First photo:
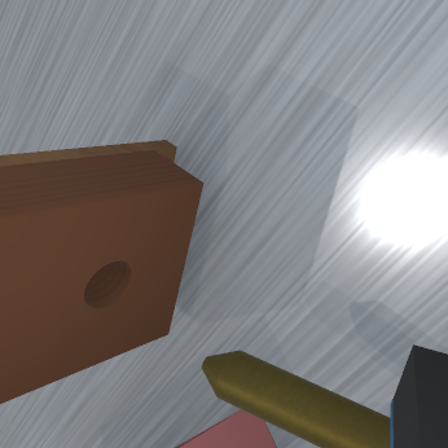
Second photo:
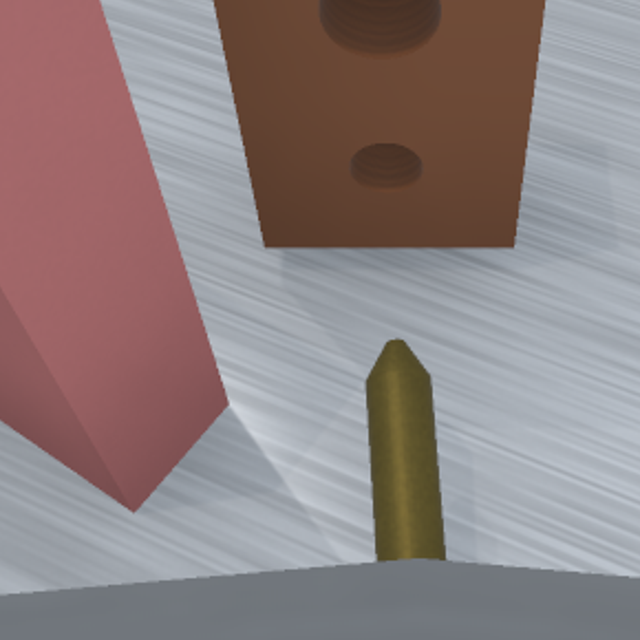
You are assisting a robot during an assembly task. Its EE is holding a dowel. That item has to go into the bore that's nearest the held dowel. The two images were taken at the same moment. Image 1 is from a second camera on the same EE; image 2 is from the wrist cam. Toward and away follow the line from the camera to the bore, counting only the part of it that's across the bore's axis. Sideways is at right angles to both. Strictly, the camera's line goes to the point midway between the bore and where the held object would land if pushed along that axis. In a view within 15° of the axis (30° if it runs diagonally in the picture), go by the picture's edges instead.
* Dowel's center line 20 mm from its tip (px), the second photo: (406, 499)
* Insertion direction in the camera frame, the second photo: [0.00, -0.83, 0.56]

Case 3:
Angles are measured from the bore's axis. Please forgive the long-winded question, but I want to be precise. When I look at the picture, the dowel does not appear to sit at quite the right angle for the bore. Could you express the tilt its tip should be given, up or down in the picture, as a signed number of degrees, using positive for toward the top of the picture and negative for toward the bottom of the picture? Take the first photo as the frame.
+14°

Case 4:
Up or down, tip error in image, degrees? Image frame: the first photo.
Down 14°
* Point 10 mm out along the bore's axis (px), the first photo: (138, 311)
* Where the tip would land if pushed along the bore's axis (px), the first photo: (110, 277)
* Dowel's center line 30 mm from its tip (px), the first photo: (362, 435)
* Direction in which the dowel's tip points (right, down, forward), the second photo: [-0.08, -0.94, 0.32]
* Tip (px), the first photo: (205, 362)
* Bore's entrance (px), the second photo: (386, 168)
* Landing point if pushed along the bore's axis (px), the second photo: (398, 168)
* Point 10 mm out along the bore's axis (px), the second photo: (384, 223)
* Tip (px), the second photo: (395, 341)
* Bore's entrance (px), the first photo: (109, 284)

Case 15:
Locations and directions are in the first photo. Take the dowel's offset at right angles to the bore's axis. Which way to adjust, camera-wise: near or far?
Far.

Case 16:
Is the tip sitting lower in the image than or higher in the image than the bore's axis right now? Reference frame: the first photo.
Higher

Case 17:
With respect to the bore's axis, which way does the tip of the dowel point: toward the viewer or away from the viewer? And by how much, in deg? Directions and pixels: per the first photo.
Toward, 7°

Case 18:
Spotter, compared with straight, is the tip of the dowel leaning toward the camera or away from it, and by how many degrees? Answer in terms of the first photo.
Toward the camera, 7°
